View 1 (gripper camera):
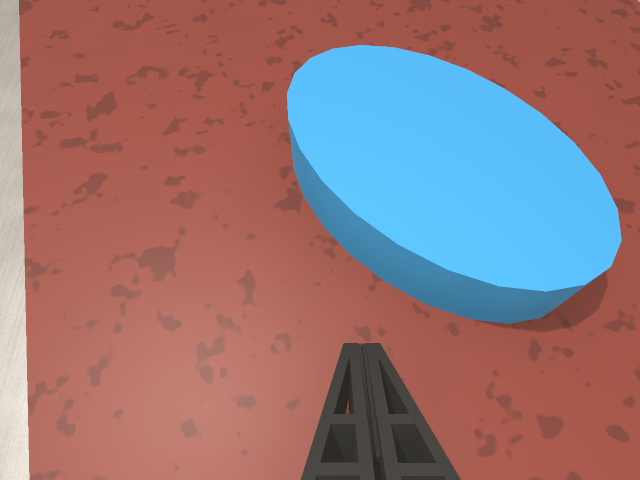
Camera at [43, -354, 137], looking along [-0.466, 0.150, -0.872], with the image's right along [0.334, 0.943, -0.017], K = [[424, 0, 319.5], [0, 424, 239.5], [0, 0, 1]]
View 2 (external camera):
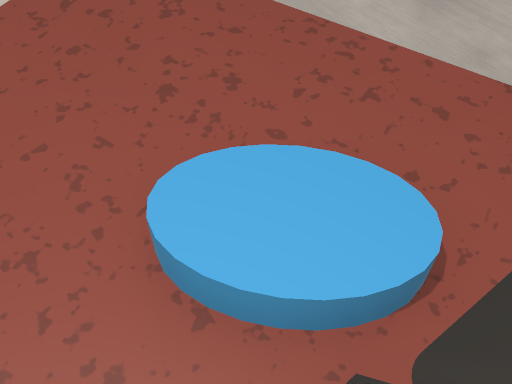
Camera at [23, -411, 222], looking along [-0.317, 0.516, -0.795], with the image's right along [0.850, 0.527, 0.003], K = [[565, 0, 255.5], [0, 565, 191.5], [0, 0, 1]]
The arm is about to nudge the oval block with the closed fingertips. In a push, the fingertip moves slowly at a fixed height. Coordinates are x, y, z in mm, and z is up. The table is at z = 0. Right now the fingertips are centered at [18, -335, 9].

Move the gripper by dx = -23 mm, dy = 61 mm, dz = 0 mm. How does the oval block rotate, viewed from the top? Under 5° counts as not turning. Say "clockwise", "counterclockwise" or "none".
counterclockwise

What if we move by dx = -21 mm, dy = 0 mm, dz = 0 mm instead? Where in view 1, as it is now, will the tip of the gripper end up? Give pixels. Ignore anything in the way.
[335, 298]

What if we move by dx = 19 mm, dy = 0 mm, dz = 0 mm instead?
[387, 428]

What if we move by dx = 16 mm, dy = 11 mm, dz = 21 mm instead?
[434, 388]

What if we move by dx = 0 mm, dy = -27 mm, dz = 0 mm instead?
[274, 394]
